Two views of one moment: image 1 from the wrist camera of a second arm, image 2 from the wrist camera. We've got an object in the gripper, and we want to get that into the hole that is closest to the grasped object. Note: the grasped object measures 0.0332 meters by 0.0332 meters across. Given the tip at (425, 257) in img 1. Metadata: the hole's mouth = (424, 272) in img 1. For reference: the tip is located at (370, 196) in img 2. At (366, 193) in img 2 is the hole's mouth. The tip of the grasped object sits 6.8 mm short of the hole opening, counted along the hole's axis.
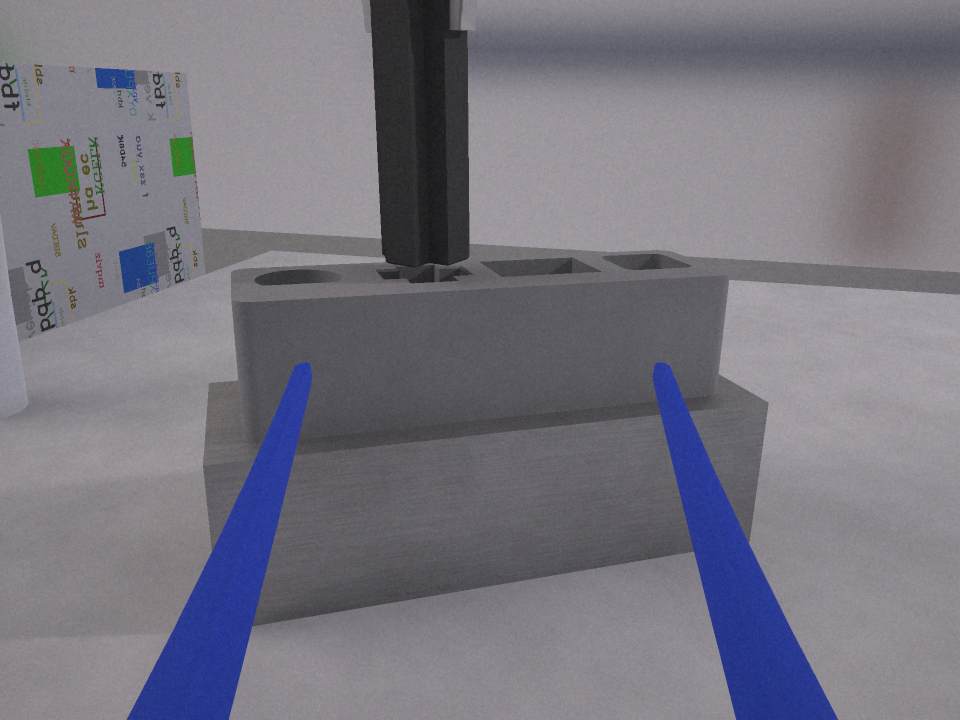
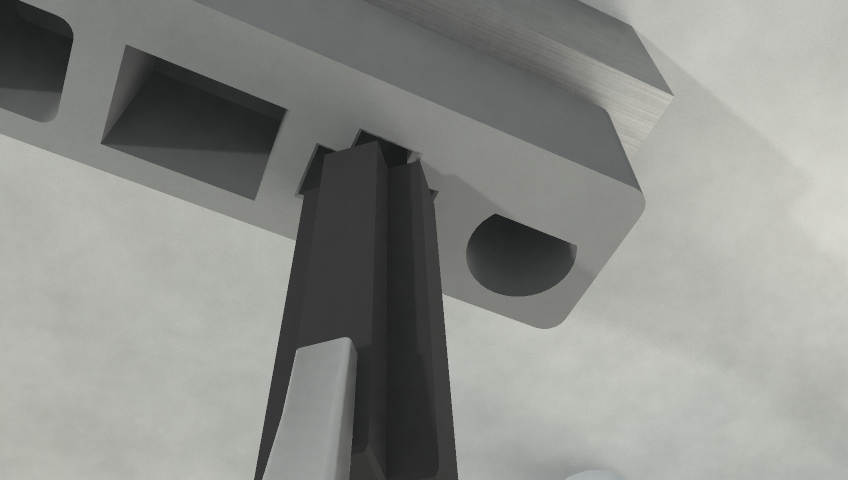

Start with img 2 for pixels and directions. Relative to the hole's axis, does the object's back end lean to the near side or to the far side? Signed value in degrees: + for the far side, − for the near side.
-1

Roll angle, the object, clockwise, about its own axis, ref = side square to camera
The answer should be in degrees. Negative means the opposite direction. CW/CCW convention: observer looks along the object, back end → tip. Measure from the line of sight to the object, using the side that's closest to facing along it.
-20

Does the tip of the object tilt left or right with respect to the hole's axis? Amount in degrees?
Left, 2°

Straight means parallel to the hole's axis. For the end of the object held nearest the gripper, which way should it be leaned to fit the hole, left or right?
left

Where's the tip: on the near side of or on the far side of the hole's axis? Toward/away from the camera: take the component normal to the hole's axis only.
Near side

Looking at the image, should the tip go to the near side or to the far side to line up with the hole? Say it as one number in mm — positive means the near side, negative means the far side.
-3.4

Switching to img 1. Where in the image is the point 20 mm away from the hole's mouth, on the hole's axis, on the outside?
(423, 224)

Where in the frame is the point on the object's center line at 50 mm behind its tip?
(421, 130)

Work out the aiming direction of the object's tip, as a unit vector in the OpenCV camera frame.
[0.00, 0.94, 0.34]

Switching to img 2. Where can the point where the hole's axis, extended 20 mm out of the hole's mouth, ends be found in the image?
(361, 232)

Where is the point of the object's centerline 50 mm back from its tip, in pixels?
(365, 308)

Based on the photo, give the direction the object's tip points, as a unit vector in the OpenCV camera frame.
[-0.03, -0.56, 0.83]

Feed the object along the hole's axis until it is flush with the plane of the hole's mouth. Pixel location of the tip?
(371, 184)

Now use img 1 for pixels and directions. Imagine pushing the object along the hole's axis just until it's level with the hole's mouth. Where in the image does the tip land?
(425, 274)

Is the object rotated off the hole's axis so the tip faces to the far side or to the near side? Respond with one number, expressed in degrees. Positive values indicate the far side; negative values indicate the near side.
2

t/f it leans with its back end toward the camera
true
